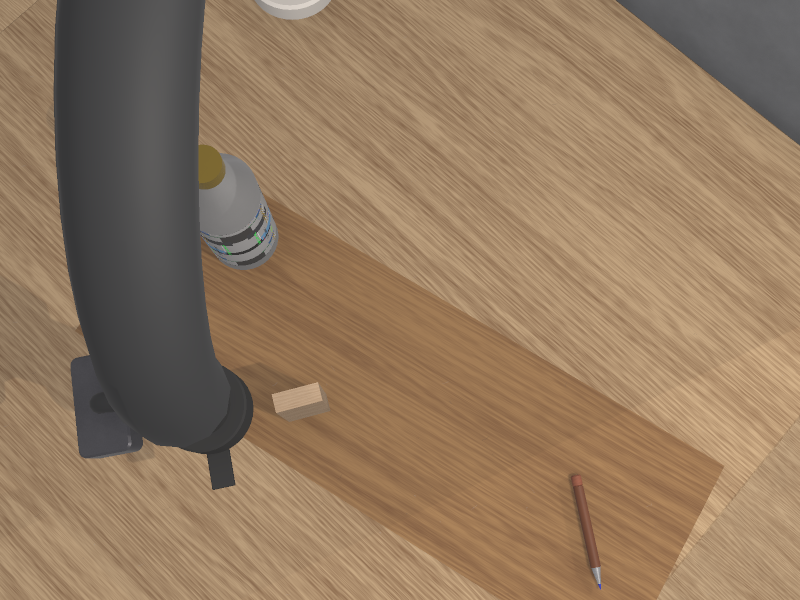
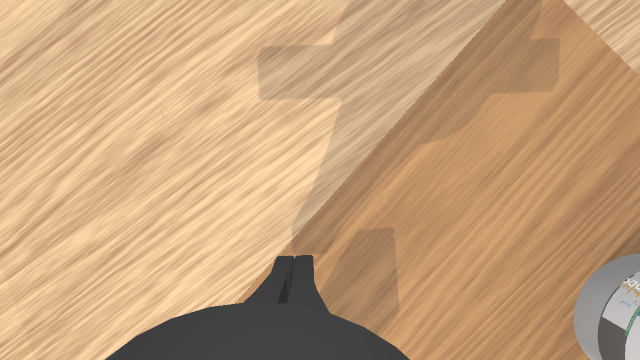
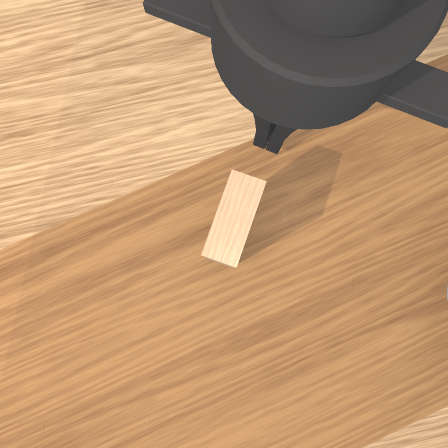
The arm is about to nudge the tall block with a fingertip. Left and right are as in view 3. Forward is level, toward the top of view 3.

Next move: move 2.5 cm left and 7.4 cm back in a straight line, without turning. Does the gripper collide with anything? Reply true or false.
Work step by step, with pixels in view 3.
Path of the gripper's tip: (269, 139) to (229, 260)
Height above the table: 1.5 cm to 1.5 cm
After 3.1 cm, a finger hits the tall block at (266, 182).
Answer: true
